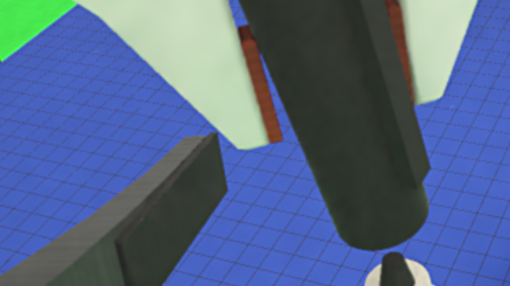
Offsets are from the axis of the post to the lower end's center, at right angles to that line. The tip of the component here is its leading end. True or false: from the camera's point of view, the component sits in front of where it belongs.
False

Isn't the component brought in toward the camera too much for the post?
No

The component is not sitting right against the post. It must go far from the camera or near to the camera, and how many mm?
Near to the camera, by 1.9 mm.

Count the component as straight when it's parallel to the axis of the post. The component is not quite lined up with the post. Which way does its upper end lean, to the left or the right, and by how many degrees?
To the left, 6.5°

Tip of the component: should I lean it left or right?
Left.

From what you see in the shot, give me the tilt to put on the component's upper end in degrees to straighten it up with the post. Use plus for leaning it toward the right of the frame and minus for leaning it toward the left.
6.5°
